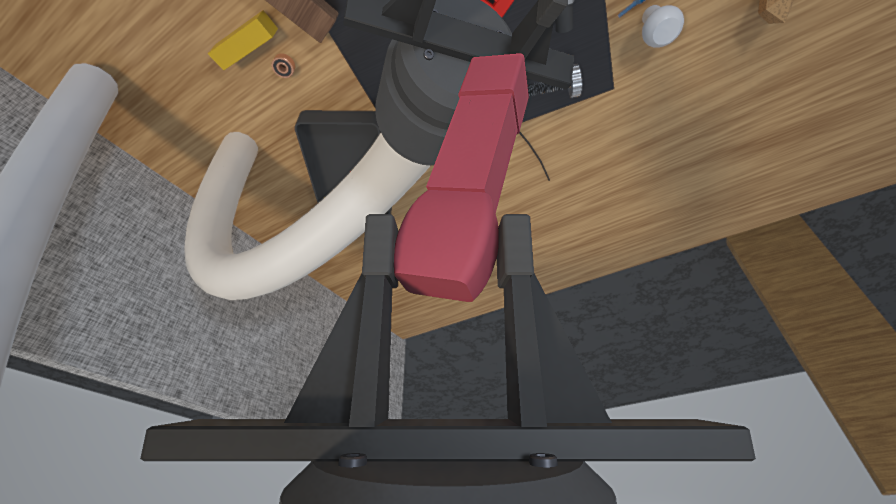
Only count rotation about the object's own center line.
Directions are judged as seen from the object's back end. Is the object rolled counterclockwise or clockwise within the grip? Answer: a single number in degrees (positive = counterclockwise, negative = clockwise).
16

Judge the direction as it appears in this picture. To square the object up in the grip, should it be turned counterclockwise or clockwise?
clockwise

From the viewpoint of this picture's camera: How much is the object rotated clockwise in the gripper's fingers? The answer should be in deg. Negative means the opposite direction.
-16
